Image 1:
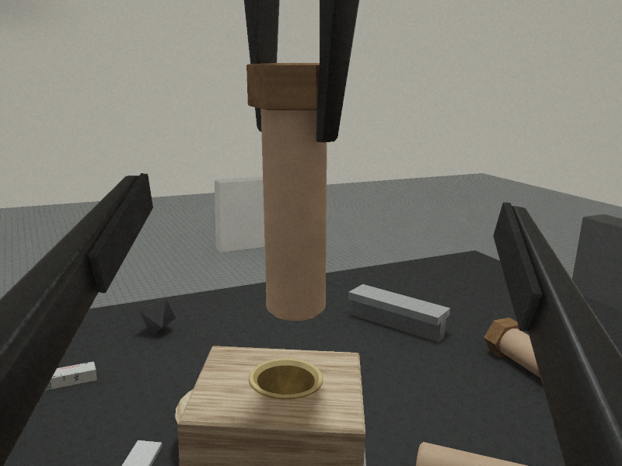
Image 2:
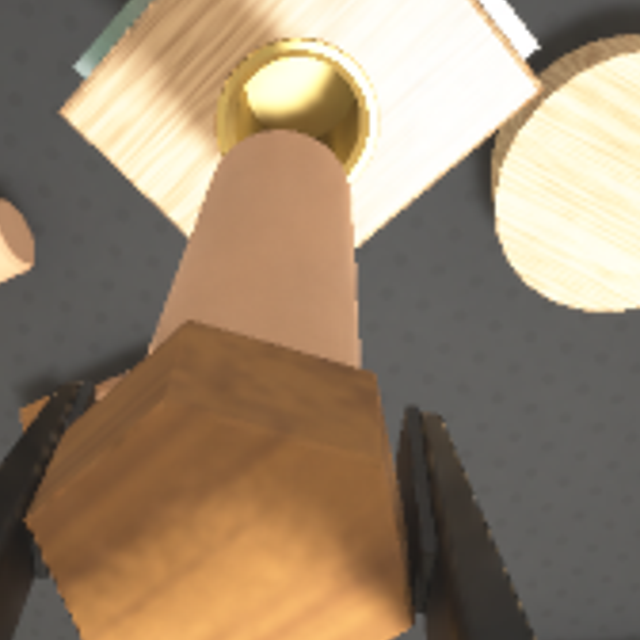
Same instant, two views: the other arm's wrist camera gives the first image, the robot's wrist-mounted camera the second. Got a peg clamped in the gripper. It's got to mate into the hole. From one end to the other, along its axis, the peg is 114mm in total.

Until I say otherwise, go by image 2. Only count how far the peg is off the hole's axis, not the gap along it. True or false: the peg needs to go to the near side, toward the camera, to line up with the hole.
True
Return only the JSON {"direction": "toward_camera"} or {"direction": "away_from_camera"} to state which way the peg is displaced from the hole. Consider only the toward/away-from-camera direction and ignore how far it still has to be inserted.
{"direction": "away_from_camera"}
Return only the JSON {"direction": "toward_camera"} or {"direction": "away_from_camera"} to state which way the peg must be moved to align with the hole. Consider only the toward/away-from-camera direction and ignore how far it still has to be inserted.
{"direction": "toward_camera"}
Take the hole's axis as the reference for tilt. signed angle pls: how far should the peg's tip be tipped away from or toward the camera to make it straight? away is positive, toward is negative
-2°
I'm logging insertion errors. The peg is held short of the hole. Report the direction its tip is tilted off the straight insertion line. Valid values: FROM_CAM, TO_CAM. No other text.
FROM_CAM
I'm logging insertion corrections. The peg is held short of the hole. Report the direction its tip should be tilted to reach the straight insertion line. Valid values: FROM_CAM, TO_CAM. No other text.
TO_CAM
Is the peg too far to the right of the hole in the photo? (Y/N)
N
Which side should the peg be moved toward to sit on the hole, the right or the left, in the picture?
right
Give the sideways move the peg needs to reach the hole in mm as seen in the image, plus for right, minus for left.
+1.7 mm
